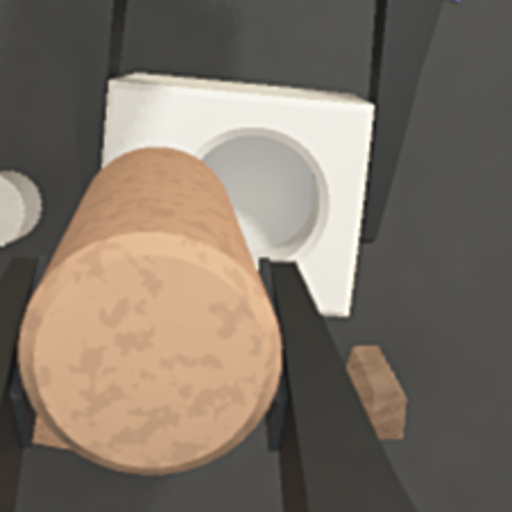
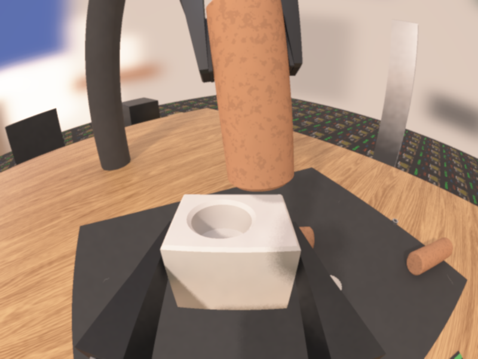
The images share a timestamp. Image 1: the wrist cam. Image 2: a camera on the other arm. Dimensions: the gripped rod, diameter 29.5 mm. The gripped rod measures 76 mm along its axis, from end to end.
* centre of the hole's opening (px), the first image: (252, 204)
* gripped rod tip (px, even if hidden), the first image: (157, 219)
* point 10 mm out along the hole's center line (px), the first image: (252, 213)
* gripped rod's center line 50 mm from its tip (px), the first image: (153, 295)
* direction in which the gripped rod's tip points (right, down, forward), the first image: [-0.03, -0.07, 1.00]
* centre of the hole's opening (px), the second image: (221, 216)
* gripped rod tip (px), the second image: (261, 178)
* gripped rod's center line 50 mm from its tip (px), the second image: (250, 61)
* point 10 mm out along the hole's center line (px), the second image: (220, 198)
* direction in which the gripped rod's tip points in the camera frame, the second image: [0.11, 0.90, 0.41]
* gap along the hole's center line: 19.8 mm
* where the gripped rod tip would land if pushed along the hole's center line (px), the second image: (259, 215)
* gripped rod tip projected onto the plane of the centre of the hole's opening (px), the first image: (167, 201)
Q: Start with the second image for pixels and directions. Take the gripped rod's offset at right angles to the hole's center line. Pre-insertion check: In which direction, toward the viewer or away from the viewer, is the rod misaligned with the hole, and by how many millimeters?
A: Away from the viewer, 1.4 mm
